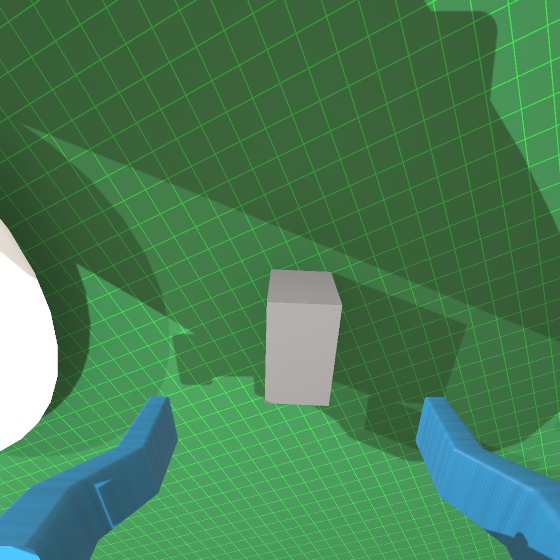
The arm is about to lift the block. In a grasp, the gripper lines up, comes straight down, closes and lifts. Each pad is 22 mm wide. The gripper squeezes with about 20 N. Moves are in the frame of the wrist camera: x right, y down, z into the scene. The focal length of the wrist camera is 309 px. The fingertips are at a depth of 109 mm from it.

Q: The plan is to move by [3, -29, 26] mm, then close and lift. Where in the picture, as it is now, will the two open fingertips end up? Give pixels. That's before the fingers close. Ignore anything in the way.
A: [200, 328] and [399, 327]

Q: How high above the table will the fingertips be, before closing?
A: 8 mm

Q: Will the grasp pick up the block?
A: Yes
